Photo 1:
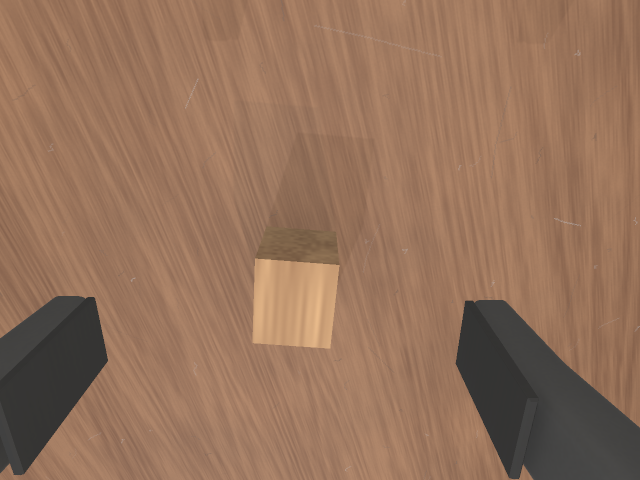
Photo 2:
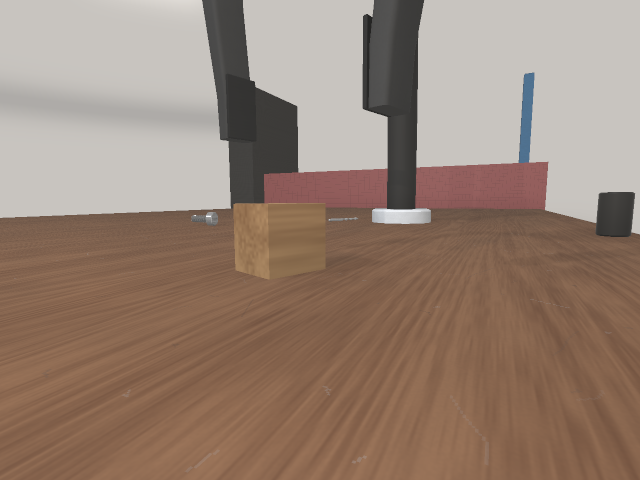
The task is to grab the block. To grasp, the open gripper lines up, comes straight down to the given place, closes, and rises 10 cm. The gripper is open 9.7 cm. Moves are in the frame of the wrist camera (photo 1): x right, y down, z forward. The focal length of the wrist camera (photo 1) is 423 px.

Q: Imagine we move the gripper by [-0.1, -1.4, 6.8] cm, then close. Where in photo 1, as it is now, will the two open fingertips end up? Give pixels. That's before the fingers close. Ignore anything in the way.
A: [181, 262] and [406, 264]

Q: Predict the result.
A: It's held firmly, and lifts cleanly.
